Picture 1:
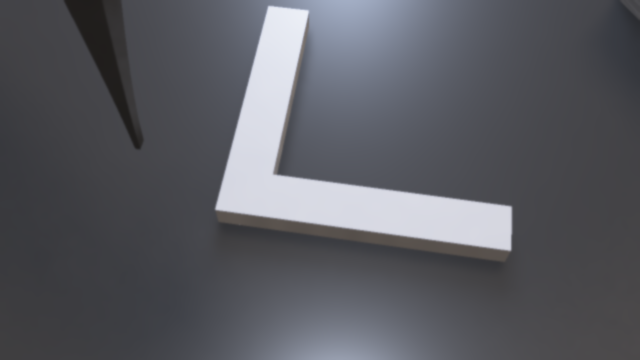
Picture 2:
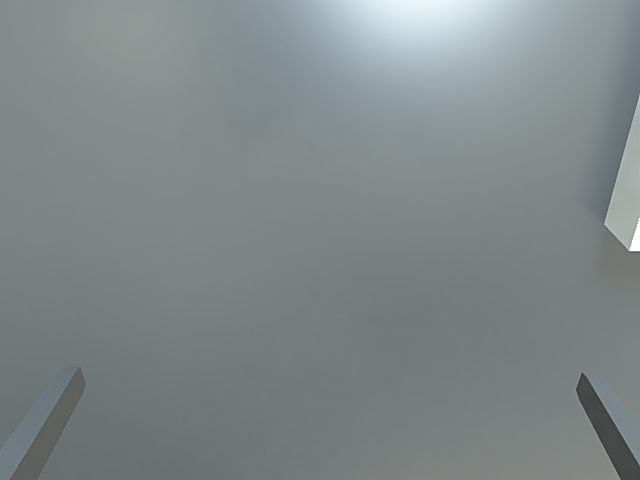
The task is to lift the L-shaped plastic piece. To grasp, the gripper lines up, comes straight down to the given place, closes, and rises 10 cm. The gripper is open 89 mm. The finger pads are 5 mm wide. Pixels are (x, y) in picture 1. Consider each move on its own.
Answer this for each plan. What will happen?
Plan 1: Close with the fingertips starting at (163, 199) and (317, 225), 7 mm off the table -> A finger hits the L-shaped plastic piece on the way in.
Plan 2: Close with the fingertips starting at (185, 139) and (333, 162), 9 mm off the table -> It's held firmly, and lifts cleanly.
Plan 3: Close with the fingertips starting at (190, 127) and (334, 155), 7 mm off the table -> It's held firmly, and lifts cleanly.
